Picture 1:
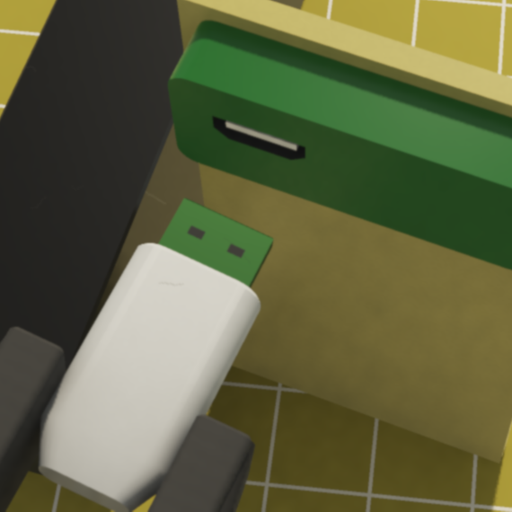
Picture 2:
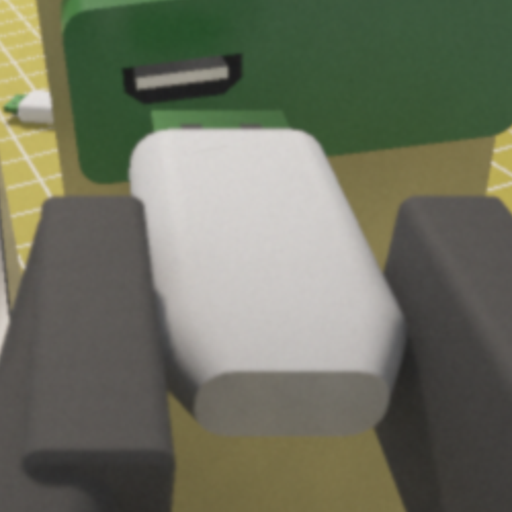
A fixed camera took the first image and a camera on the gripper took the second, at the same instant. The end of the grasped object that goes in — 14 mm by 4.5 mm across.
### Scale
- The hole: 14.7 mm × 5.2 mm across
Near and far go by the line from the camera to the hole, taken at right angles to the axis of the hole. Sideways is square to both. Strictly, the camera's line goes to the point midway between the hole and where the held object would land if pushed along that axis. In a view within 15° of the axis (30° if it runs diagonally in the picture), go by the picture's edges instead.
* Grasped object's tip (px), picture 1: [228, 223]
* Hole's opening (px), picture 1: [259, 140]
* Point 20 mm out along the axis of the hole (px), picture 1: [204, 253]
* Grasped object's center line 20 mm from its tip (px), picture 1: [164, 342]
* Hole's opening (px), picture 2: [182, 80]
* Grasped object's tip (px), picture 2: [214, 128]
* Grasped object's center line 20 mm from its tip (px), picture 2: [241, 226]
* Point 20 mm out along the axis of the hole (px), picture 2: [210, 154]
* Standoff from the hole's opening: 14.5 mm
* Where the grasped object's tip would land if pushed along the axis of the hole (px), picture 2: [194, 77]
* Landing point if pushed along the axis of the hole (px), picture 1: [267, 142]

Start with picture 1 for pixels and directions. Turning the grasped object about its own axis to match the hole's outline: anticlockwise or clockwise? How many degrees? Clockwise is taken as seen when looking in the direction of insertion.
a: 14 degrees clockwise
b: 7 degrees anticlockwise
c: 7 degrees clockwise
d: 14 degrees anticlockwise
b

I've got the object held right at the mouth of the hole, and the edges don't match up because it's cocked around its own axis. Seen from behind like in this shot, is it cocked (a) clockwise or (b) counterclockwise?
a

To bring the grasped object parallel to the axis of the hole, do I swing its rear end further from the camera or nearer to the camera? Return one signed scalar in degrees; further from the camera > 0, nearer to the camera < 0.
-1

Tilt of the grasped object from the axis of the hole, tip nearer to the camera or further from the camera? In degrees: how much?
Nearer, 1 degree

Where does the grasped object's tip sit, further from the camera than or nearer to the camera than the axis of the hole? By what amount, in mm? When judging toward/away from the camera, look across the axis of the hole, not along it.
Nearer, 0.6 mm

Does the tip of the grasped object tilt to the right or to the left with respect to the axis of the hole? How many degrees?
Right, 3 degrees

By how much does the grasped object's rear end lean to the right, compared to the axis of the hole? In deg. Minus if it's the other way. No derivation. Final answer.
-3

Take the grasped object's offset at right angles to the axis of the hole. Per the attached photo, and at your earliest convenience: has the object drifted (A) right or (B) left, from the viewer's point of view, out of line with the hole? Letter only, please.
A

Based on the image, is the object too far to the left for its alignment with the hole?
No

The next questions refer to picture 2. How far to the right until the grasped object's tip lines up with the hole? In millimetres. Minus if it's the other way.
-1.4
